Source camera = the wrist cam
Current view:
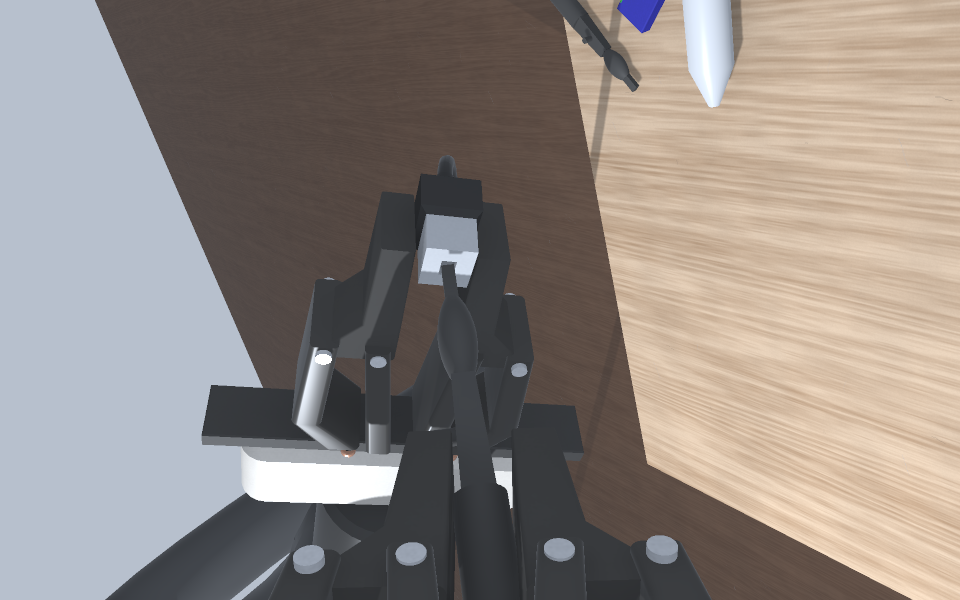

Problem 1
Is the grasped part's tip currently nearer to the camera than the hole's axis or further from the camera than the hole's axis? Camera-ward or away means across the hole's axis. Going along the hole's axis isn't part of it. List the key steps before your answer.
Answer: Tip at (447, 270), hole at (447, 268)
Gap along the axis ≈ 3.8 mm
Pushed straight in, it lands at (447, 258)
Its miss has a component of 10.3 px nearer to the camera
Scale that way ≈ 2.52 px/mm
Offset = 10.3 / 2.52 = 4.1 mm
Answer: nearer
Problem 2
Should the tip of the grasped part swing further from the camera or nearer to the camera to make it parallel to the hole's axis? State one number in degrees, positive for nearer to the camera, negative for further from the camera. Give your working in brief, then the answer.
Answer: If it were straight, the grasped part would be seen about 53° from end-on
It's seen about 51° from end-on
Its back end leans 53 - 51 = 2° nearer to the camera, so its tip points further from the camera
Answer: 2
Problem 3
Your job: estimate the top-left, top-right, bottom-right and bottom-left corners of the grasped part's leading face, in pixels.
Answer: (441, 265), (453, 263), (454, 276), (442, 277)
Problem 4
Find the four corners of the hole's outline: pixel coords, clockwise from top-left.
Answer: (441, 260), (457, 262), (452, 275), (438, 274)
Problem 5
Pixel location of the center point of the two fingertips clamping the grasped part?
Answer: (483, 477)
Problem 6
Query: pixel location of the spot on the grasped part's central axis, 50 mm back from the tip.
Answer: (474, 464)
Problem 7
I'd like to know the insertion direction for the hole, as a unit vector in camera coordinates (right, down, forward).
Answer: [-0.04, -0.82, 0.56]
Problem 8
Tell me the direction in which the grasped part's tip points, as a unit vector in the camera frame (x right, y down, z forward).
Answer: [-0.13, -0.80, 0.58]
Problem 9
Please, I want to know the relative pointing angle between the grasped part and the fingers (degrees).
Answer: 32°
